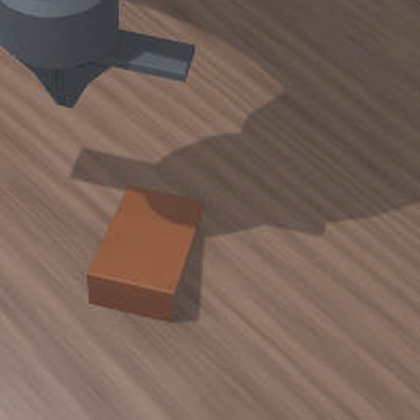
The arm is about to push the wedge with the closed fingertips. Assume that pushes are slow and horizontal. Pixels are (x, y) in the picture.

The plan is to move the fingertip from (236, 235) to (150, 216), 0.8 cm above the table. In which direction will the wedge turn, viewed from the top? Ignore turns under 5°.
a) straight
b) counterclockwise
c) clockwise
b
